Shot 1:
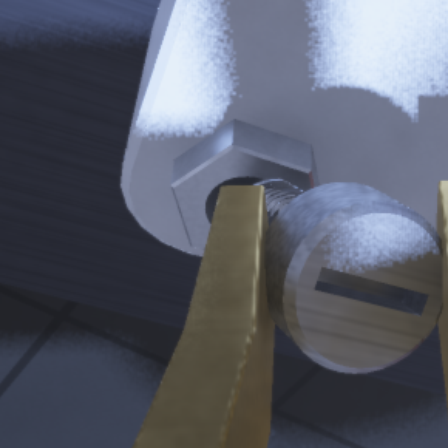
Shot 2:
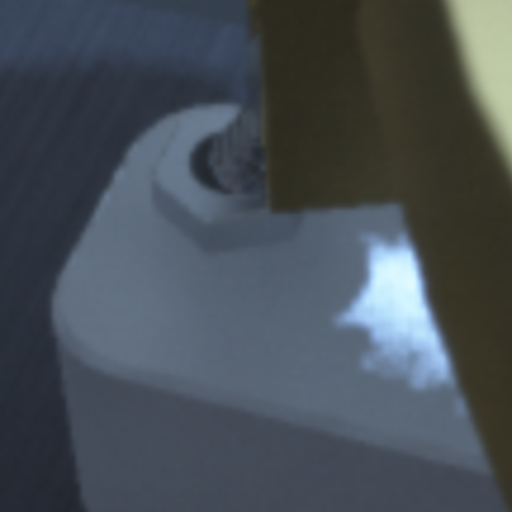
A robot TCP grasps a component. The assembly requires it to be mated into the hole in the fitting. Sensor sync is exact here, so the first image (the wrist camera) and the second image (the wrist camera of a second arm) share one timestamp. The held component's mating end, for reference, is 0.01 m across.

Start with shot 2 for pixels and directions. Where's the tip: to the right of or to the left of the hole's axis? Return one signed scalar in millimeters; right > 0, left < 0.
1.5

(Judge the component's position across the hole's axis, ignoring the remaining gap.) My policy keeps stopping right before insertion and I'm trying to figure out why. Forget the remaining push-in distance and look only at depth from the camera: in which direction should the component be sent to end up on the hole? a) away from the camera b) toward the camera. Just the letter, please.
a

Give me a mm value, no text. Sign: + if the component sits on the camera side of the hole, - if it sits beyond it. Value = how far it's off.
3.0

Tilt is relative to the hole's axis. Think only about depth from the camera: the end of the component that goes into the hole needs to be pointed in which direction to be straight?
Toward the camera
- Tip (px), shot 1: (270, 214)
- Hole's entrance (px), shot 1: (249, 210)
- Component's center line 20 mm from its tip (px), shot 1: (326, 256)
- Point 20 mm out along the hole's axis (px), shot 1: (241, 317)
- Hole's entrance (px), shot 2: (234, 160)
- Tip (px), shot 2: (246, 163)
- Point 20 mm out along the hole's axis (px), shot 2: (226, 40)
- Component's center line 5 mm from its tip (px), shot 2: (262, 147)
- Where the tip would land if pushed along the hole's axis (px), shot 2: (247, 177)
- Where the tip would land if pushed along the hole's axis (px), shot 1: (271, 202)
